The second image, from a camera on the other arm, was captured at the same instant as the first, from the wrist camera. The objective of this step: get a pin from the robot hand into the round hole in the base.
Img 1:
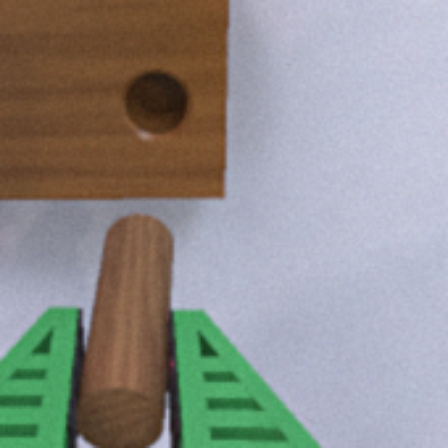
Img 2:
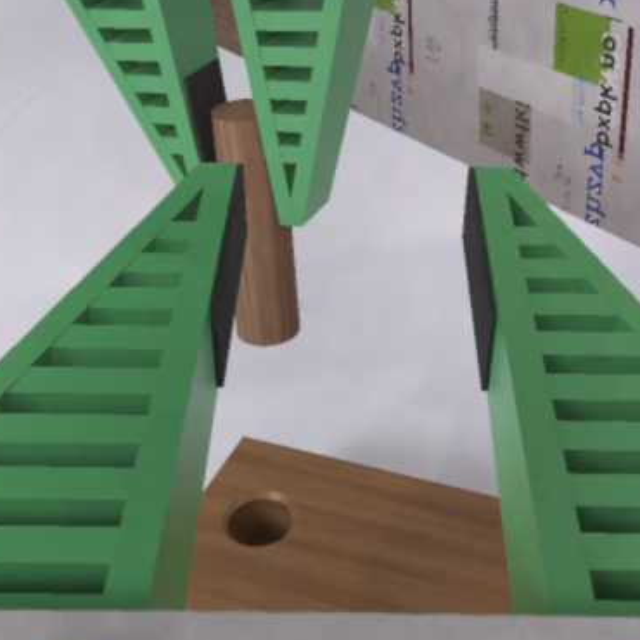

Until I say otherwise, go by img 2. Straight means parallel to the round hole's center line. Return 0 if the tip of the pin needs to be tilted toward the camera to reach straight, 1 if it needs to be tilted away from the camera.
1
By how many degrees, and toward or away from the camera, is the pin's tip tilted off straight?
3 degrees, toward the camera.
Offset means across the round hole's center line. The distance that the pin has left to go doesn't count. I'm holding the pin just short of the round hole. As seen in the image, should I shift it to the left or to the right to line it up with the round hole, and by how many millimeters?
To the left, 6.1 mm
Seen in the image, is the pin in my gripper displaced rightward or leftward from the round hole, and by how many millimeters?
Rightward, 6.1 mm
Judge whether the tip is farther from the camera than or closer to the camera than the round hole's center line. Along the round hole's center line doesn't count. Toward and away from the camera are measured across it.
farther
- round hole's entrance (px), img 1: (155, 105)
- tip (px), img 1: (139, 244)
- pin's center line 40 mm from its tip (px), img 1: (121, 398)
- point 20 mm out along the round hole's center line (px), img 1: (148, 142)
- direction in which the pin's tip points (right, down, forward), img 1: [0.07, -0.62, 0.78]
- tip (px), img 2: (268, 329)
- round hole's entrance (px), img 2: (259, 518)
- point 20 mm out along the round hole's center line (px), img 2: (250, 441)
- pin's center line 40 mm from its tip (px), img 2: (249, 134)
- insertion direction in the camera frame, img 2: [0.05, 0.88, 0.48]
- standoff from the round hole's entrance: 39.2 mm
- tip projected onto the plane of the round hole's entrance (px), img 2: (285, 482)
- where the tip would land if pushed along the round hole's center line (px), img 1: (154, 156)
